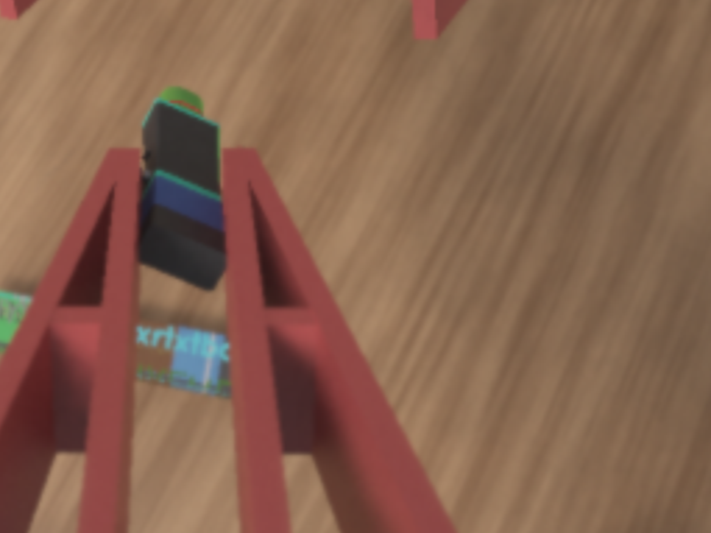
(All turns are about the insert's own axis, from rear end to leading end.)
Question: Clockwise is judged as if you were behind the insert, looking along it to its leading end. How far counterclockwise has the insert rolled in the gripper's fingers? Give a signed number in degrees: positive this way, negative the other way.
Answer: -25.9
